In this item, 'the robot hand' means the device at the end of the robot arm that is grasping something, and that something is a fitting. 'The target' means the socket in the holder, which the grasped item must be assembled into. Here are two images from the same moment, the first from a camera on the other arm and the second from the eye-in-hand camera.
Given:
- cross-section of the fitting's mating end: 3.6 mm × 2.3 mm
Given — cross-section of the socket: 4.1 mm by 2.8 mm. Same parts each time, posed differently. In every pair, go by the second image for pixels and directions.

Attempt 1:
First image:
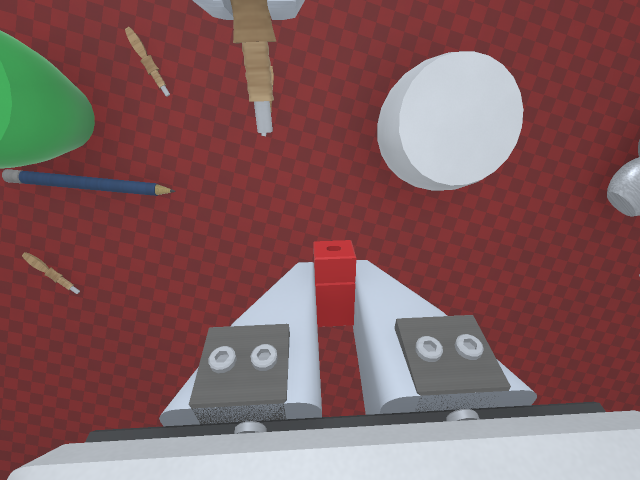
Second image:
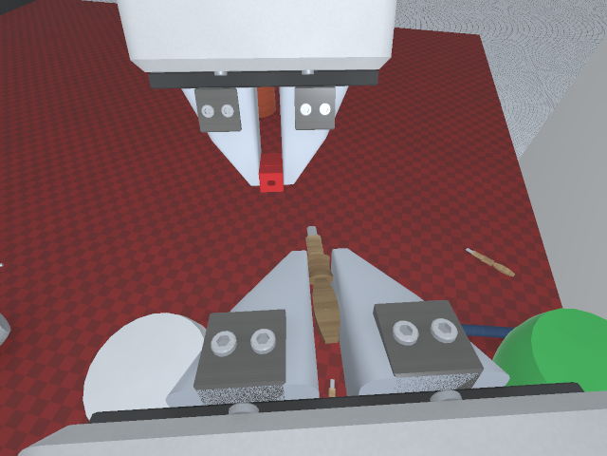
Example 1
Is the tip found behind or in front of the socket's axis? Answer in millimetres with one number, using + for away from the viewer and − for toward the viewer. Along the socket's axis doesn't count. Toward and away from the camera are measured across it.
4.6
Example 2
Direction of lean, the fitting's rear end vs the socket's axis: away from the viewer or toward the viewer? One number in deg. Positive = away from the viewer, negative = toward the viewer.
-2
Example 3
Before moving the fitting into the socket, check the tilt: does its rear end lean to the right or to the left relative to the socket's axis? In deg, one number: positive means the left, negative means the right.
-1

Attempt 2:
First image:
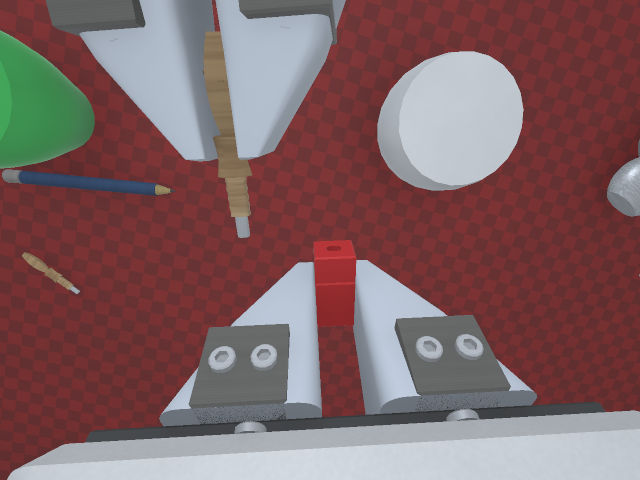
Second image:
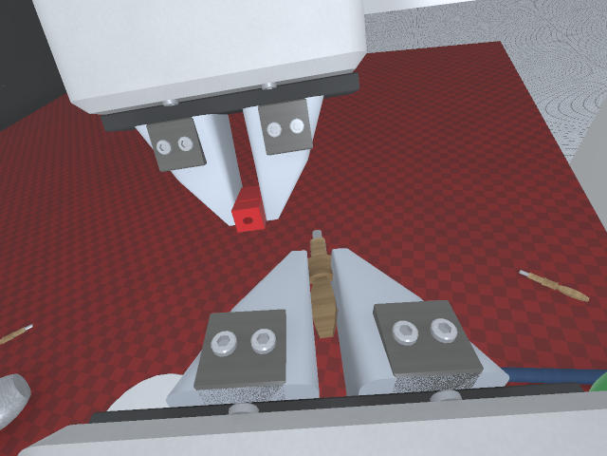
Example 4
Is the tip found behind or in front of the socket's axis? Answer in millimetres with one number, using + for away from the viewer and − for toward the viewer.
2.0
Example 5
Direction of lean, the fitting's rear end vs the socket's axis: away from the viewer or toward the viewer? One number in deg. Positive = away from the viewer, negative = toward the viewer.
0
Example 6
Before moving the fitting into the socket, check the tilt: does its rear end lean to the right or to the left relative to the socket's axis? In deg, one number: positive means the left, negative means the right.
0
